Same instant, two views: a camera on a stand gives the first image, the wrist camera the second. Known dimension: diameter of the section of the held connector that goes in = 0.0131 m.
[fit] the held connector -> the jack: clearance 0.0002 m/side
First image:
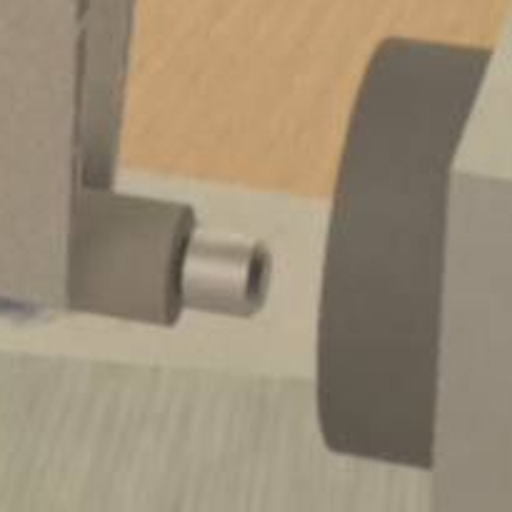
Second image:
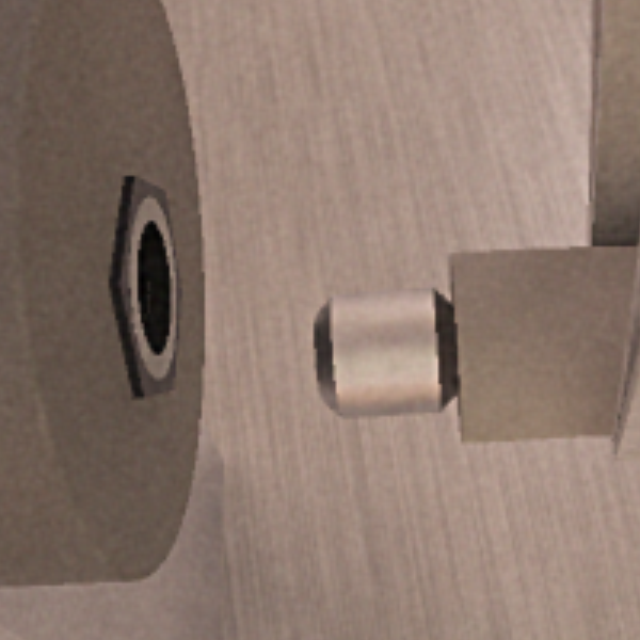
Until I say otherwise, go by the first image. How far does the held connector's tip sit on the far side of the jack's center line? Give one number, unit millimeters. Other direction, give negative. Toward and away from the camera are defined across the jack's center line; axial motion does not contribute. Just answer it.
+8

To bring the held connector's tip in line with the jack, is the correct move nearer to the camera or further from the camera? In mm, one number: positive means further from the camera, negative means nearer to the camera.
-8

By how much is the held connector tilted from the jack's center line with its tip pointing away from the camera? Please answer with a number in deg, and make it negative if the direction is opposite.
+2

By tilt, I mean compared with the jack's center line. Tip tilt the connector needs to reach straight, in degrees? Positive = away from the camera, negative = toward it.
-2°

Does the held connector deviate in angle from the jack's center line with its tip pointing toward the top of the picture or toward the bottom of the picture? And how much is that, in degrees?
0 degrees
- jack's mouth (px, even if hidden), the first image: (358, 252)
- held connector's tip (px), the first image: (265, 279)
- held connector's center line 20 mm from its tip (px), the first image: (144, 259)
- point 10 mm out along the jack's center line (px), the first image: (294, 242)
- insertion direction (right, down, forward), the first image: [0.95, 0.11, -0.28]
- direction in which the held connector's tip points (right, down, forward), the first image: [0.96, 0.12, -0.25]
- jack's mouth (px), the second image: (154, 288)
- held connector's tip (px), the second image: (319, 358)
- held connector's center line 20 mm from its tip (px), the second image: (514, 345)
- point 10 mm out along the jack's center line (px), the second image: (254, 280)
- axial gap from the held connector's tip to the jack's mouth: 15 mm
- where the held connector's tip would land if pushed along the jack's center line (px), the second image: (174, 366)
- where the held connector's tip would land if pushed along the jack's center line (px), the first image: (360, 295)

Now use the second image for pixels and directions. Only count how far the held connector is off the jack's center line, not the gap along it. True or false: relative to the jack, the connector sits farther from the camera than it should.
True
